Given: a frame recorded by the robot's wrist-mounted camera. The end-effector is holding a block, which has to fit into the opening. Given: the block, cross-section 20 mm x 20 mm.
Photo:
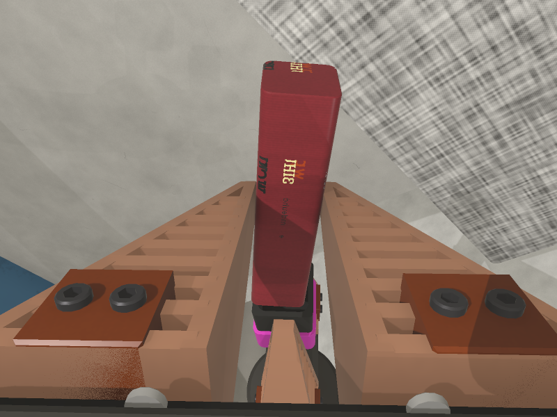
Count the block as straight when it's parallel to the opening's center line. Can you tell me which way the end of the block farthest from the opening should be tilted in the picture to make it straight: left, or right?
Left
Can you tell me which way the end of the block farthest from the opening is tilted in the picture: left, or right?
Right
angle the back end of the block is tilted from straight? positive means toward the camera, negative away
-14°
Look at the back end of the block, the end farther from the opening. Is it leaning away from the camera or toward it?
Away
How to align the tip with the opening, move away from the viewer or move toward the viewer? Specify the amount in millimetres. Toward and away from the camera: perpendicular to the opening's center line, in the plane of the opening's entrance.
5.8 mm away
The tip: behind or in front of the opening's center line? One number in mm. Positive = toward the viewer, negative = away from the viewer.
5.8
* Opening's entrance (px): (283, 287)
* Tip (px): (278, 285)
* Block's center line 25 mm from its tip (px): (283, 239)
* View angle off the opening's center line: 24°
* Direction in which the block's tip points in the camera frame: [-0.07, 0.75, 0.65]
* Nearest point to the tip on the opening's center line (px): (281, 271)
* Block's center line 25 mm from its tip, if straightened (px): (274, 254)
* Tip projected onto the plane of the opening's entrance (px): (280, 301)
